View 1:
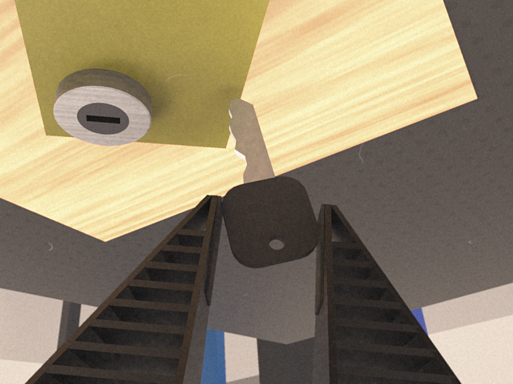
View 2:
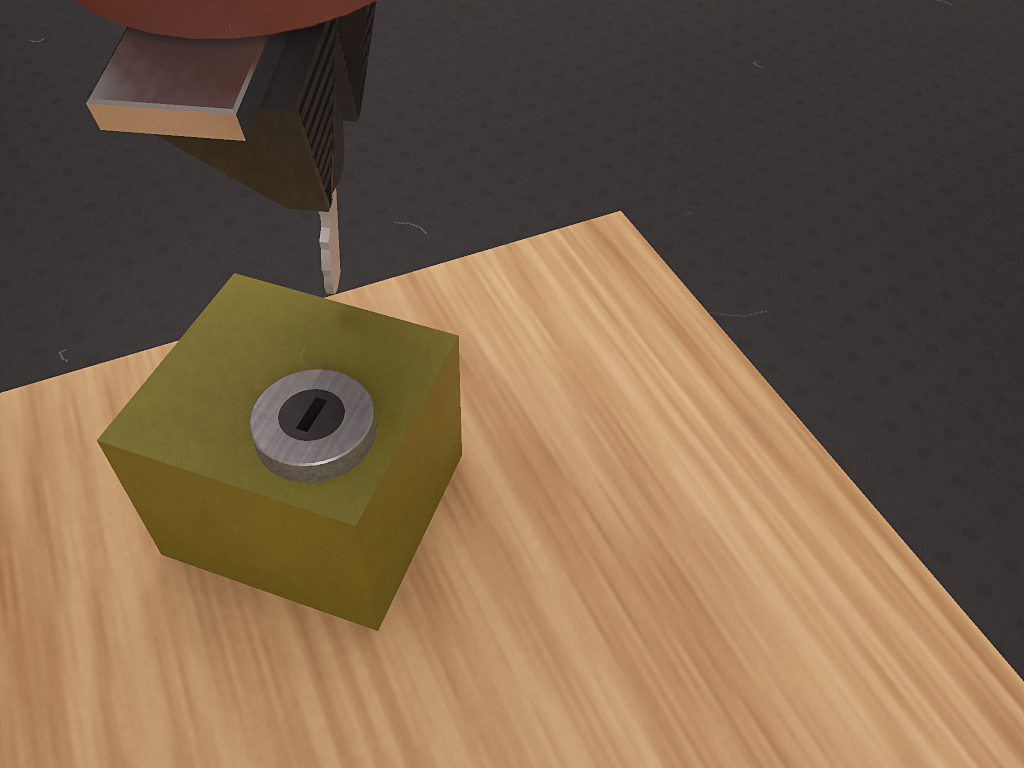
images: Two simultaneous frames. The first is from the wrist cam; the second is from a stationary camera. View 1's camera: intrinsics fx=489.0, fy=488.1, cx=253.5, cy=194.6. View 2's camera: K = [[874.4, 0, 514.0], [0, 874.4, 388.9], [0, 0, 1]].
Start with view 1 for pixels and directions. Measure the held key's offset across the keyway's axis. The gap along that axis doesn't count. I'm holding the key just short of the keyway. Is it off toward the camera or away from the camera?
It's off toward the camera.
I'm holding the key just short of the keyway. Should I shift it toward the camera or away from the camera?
I should shift it away from the camera.
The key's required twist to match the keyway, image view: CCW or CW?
CW
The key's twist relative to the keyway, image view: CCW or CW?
CCW
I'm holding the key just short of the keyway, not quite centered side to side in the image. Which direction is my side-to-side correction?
Leftward.
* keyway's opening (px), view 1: (103, 119)
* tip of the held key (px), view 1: (235, 101)
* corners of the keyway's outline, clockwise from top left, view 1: (85, 114), (120, 117), (120, 123), (86, 121)
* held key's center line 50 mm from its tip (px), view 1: (280, 259)
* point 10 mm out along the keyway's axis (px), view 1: (100, 146)
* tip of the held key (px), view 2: (331, 290)
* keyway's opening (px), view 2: (311, 414)
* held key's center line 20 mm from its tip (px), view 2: (327, 222)
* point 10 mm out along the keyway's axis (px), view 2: (304, 386)
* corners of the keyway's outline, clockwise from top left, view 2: (315, 397), (327, 400), (307, 432), (295, 428)
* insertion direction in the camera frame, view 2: [-0.03, 0.64, 0.77]
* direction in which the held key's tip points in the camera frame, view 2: [-0.09, 0.76, 0.65]
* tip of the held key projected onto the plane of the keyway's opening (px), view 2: (332, 291)
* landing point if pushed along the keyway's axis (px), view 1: (235, 100)
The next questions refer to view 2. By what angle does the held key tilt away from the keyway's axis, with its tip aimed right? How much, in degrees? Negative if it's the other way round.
-6
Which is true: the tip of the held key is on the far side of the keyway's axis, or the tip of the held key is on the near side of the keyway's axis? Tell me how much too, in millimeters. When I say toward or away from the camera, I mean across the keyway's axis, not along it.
far side, 38.6 mm
